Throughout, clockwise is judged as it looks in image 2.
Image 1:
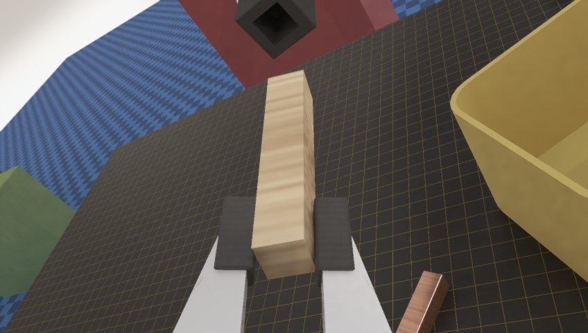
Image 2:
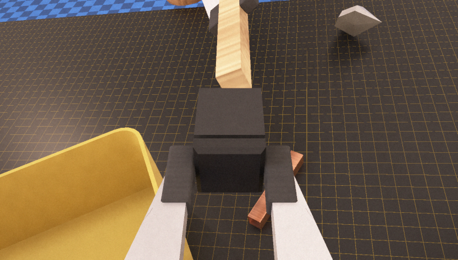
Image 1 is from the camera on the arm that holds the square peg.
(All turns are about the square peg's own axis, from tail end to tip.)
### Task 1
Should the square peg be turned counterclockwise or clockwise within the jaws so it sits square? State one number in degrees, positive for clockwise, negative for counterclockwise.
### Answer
-16.7
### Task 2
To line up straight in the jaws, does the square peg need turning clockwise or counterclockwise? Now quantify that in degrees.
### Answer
16.7° counterclockwise
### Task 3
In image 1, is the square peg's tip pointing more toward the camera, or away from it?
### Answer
Away
